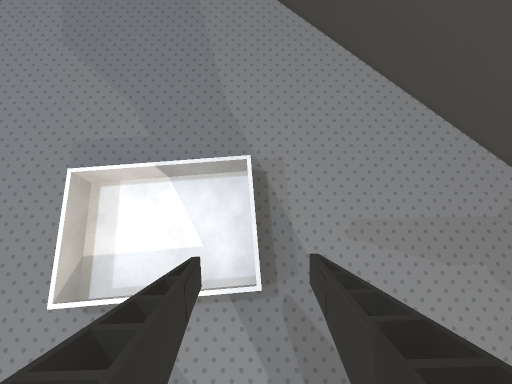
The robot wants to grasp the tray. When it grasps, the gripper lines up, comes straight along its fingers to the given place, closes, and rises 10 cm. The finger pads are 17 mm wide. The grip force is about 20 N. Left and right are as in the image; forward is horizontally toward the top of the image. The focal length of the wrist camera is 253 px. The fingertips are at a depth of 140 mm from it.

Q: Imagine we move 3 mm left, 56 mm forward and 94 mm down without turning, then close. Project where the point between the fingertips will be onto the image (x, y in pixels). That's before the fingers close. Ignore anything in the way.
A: (252, 210)

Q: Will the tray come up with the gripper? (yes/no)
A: yes

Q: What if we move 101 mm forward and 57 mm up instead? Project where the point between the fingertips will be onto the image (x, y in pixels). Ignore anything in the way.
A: (255, 37)

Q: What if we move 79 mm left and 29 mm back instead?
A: (102, 328)
